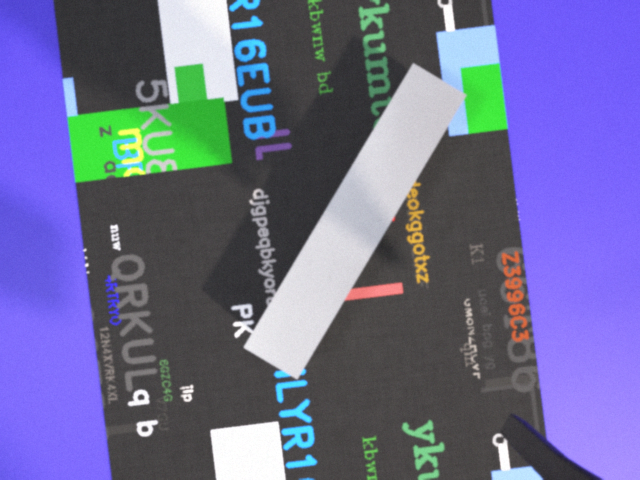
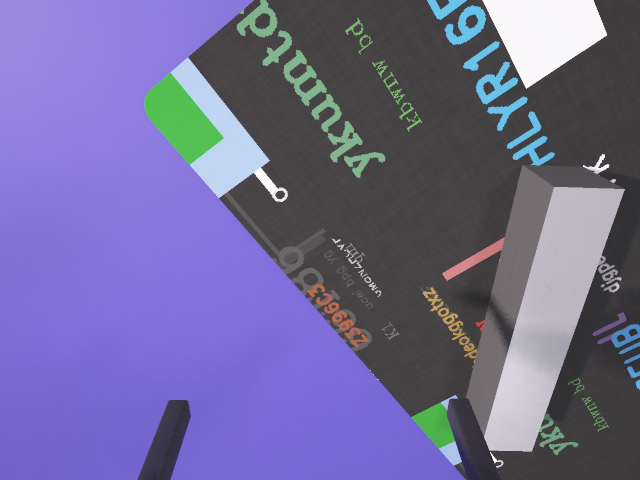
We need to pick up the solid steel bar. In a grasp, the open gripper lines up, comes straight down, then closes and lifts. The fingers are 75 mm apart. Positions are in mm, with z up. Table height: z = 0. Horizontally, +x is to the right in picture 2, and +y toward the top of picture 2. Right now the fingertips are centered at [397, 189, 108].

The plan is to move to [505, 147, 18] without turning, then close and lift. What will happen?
It's held firmly, and lifts cleanly.

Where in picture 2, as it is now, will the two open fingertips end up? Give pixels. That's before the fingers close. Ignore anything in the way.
[455, 330] and [600, 330]

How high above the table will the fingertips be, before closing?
18 mm
